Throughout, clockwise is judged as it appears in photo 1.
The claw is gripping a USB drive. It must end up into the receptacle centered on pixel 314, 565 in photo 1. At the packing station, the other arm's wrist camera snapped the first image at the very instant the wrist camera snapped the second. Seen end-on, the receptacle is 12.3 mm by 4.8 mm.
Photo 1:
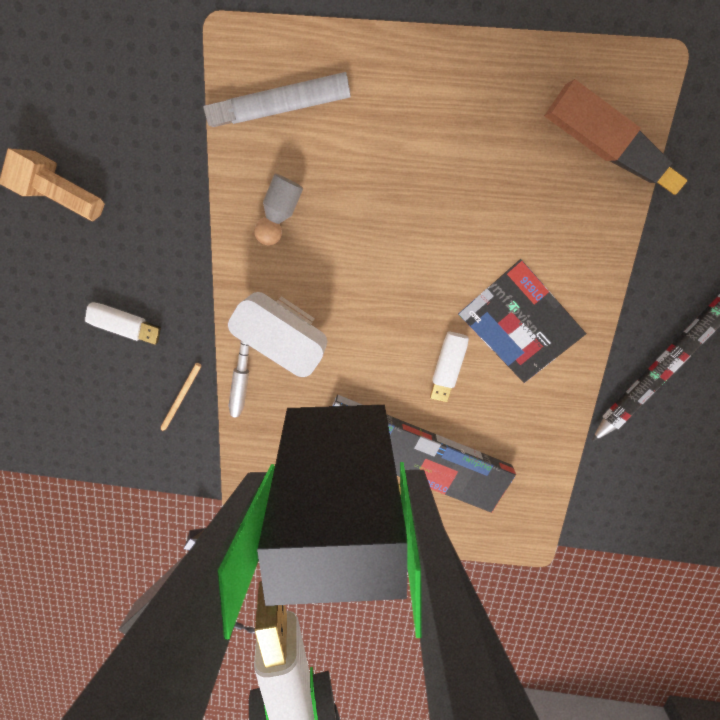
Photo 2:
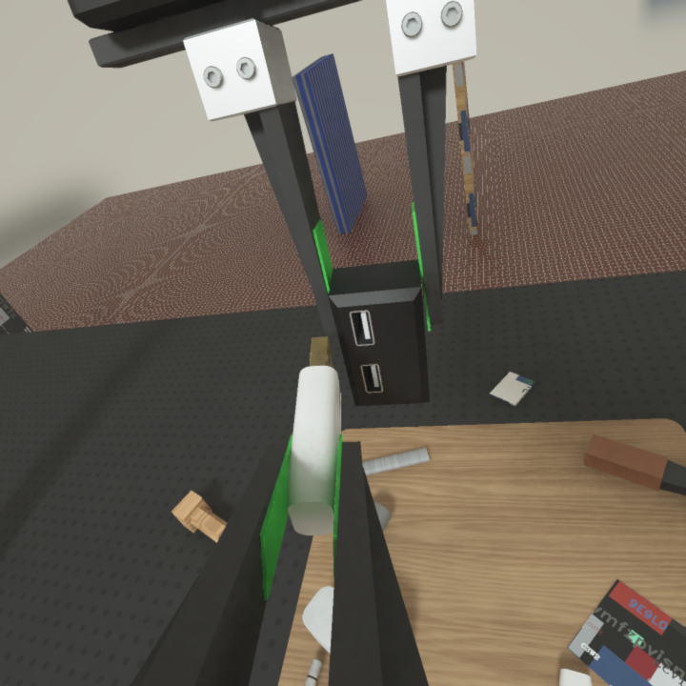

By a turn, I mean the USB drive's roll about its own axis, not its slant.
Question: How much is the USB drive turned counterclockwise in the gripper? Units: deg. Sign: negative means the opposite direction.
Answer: -3.9
